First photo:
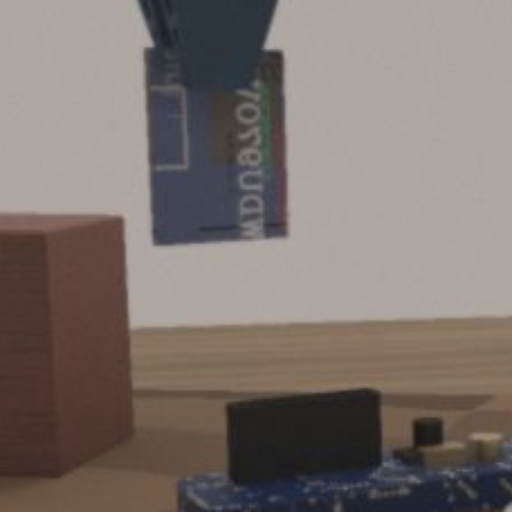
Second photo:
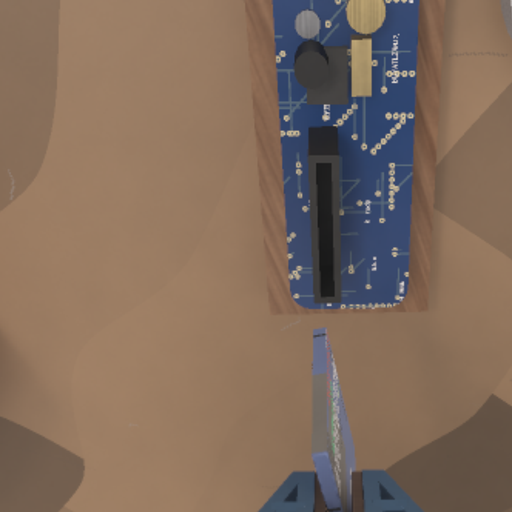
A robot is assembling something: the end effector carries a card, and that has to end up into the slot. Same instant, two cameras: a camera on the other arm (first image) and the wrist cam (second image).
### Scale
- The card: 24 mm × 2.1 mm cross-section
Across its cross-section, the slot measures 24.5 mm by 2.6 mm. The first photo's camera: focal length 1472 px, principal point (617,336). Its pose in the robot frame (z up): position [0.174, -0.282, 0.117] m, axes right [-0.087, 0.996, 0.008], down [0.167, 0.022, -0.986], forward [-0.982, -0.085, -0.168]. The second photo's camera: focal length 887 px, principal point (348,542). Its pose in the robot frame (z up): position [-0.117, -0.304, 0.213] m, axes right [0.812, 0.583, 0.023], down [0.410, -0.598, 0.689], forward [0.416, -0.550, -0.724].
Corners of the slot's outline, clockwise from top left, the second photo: (315,163), (331,163), (334,296), (320,297)
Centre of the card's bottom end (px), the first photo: (222,241)
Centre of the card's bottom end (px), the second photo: (334,391)
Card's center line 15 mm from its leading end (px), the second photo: (336,447)
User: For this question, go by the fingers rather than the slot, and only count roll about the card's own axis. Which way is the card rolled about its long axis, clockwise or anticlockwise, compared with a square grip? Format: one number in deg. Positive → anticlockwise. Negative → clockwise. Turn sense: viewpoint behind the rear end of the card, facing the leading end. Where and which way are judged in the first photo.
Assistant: 10
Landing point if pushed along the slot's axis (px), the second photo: (333,305)
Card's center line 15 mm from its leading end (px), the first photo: (219,152)
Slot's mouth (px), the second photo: (325,233)
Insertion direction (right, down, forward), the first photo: [-0.01, 0.99, 0.17]
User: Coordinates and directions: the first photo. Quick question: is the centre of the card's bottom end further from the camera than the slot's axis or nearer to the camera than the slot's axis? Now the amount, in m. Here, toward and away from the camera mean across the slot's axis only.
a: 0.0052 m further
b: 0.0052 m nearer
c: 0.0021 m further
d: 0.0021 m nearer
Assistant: b
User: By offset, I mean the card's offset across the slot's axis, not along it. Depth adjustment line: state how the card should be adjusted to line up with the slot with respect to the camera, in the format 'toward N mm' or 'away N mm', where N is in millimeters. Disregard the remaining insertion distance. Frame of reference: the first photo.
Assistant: away 5.2 mm
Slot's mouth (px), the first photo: (304,397)
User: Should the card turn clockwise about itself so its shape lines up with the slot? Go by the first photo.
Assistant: Yes
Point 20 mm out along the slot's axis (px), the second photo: (326,287)
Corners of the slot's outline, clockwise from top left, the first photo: (234,403), (366,389), (371,391), (239,405)
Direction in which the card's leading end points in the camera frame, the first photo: [-0.01, 0.99, 0.17]
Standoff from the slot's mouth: 0.0286 m
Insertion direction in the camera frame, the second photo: [-0.02, -0.69, 0.72]
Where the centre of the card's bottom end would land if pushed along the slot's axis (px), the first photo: (228,406)
